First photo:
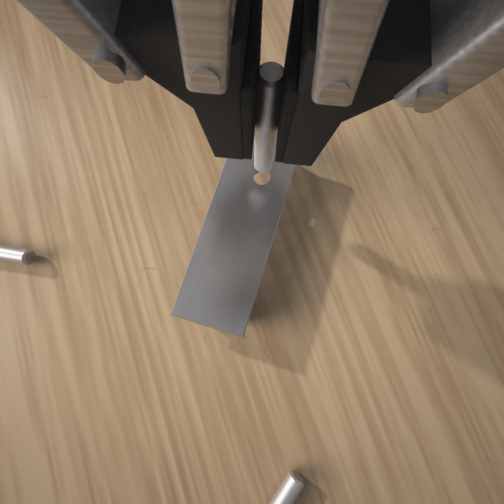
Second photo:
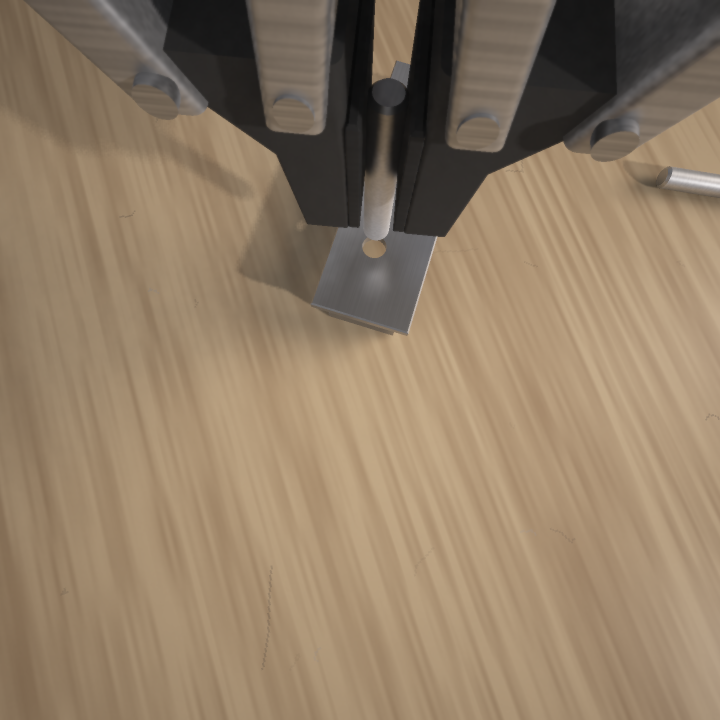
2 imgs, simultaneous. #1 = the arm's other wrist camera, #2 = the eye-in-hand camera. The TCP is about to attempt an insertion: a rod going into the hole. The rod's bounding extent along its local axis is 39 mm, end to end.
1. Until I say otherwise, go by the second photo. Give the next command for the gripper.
It's lined up and straight, so slide it straight in.
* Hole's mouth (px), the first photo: x=261, y=176
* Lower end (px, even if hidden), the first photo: x=262, y=165
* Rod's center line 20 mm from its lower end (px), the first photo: x=266, y=128
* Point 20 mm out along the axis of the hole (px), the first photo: x=264, y=147
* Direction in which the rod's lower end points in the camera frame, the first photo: [-0.02, 0.17, 0.99]
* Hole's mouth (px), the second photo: x=374, y=246
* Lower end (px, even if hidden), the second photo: x=375, y=229
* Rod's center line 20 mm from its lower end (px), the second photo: x=380, y=176
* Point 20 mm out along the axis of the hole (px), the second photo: x=378, y=202
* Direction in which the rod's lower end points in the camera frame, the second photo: [-0.02, 0.17, 0.99]
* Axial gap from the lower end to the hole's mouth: 8.8 mm
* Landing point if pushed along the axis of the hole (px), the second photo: x=374, y=246
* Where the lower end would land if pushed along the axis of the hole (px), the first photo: x=261, y=176
